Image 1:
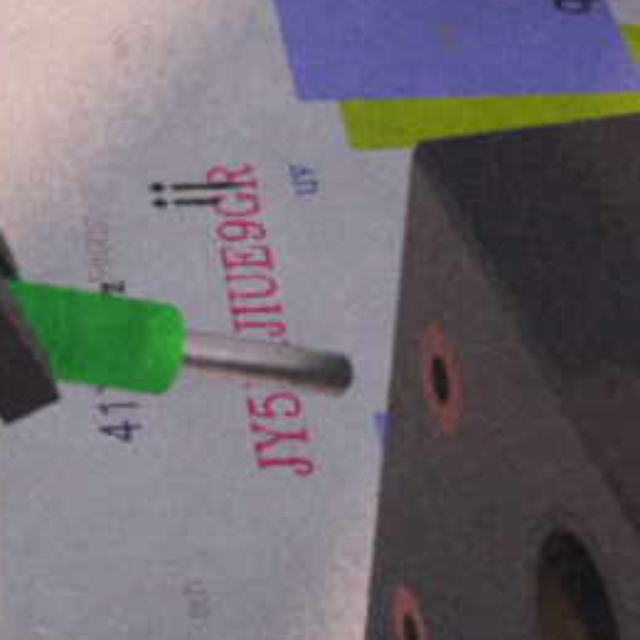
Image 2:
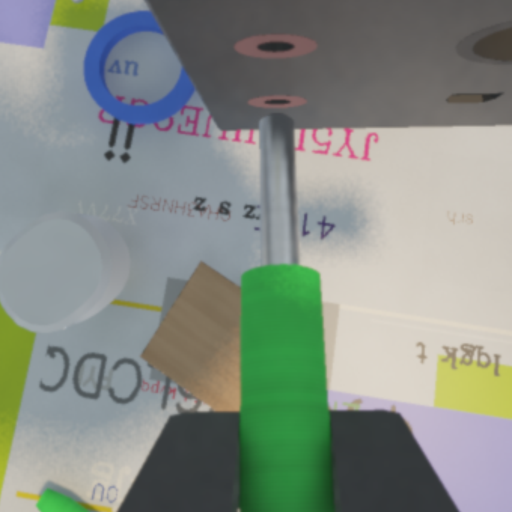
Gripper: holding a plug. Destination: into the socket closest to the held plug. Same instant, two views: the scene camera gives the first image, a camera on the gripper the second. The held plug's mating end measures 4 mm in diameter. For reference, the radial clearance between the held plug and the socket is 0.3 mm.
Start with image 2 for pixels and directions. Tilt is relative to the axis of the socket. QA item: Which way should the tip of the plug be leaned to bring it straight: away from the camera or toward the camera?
The tip should be leaned 21° toward the camera.
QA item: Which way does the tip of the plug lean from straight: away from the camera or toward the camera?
The tip leans 21° away from the camera.
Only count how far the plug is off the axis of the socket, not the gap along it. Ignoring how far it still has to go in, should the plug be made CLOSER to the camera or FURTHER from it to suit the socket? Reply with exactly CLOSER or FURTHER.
FURTHER
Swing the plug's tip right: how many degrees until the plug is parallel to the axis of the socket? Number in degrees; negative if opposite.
0
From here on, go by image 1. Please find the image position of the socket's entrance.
[440, 379]
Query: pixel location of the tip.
[345, 376]
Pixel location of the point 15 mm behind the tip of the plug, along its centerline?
[194, 354]
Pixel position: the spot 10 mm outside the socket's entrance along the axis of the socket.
[335, 396]
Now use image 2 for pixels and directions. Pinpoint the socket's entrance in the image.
[275, 46]
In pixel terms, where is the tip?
[276, 119]
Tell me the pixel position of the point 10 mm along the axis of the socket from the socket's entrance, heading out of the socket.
[277, 128]
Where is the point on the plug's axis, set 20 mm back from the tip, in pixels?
[281, 297]
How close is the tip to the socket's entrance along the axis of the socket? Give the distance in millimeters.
9 mm
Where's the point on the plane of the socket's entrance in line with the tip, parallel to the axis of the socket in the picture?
[275, 41]
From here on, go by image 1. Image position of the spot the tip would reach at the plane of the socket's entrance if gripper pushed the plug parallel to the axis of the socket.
[442, 361]
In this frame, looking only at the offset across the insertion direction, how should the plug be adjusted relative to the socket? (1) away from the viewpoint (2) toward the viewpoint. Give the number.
1
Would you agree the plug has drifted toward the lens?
Yes
